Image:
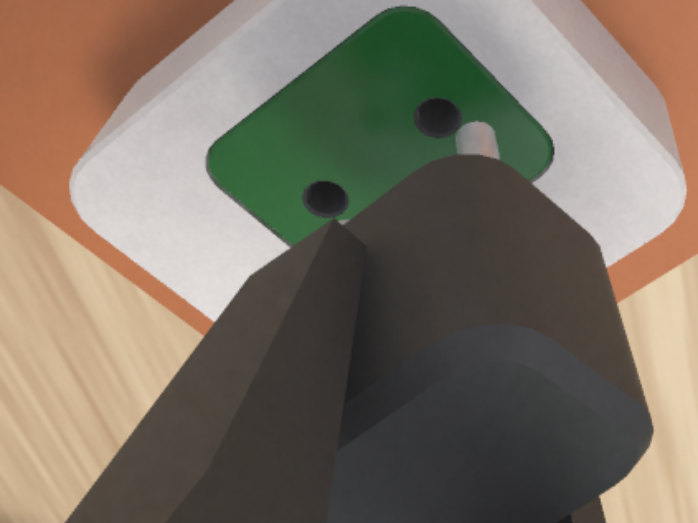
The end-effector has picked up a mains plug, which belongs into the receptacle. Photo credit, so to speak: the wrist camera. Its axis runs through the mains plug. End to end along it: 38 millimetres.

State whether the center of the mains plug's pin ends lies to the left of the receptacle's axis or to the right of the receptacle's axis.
right

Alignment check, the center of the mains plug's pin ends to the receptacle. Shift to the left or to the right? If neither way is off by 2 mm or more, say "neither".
left

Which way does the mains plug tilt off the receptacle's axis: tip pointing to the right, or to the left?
left

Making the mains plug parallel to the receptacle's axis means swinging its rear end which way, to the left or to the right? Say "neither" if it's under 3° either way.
left

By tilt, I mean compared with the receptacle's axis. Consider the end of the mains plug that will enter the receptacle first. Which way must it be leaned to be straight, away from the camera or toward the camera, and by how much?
Away from the camera, 3°

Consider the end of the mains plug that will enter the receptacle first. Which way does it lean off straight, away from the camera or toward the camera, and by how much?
Toward the camera, 3°

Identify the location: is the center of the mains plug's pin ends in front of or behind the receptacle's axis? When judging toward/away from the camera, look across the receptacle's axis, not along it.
in front

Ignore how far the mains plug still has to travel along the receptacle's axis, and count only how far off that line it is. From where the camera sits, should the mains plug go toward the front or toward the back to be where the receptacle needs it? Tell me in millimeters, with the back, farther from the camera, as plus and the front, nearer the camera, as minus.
+5.5 mm

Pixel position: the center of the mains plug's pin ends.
[410, 183]

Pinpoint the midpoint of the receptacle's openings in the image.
[380, 159]

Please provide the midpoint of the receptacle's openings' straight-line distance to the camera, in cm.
12.1 cm

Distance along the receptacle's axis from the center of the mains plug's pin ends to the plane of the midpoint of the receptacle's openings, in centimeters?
1.12 cm

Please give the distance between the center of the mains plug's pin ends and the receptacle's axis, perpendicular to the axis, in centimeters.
0.68
